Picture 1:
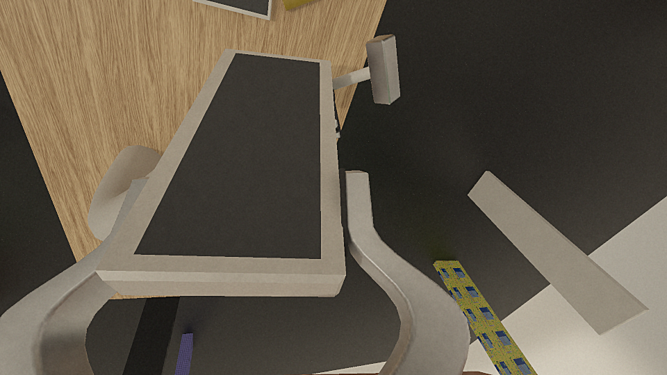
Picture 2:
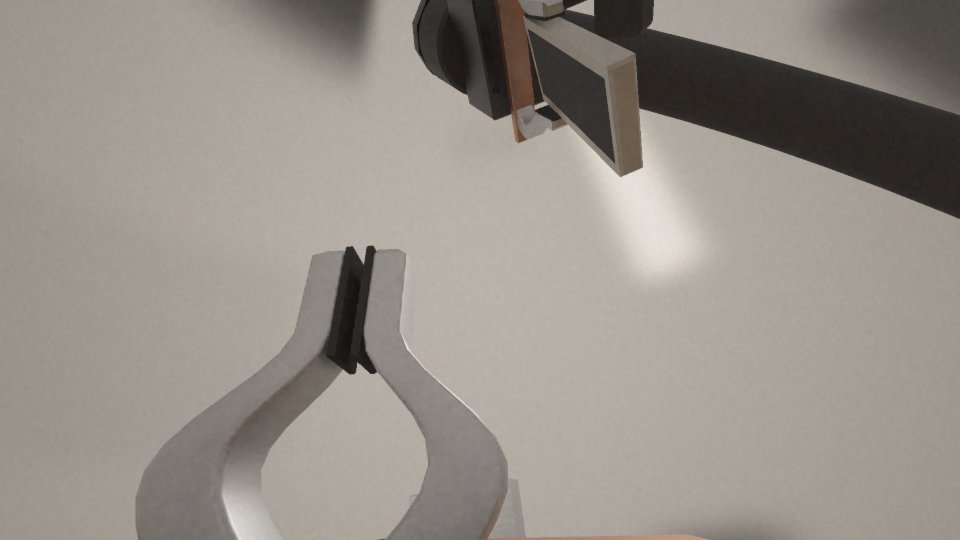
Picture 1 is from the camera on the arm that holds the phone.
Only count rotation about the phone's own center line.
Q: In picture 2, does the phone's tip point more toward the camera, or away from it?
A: toward

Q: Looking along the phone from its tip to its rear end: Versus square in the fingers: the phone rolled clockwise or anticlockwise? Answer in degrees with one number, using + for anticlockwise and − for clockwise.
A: +9.1

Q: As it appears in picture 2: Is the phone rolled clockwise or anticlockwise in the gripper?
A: anticlockwise

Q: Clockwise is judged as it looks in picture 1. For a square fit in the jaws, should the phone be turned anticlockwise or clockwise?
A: anticlockwise

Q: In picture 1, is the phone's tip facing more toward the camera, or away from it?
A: away
